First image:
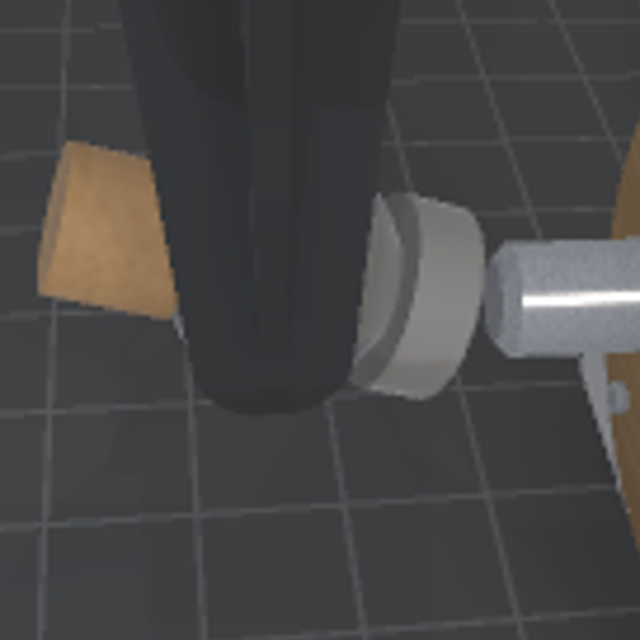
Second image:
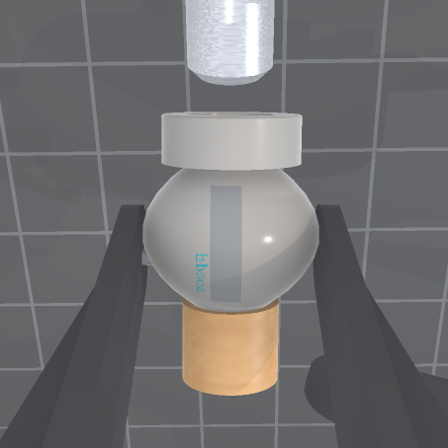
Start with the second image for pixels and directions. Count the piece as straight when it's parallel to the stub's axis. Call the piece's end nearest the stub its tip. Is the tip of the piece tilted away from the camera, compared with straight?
Yes

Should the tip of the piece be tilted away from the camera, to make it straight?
No
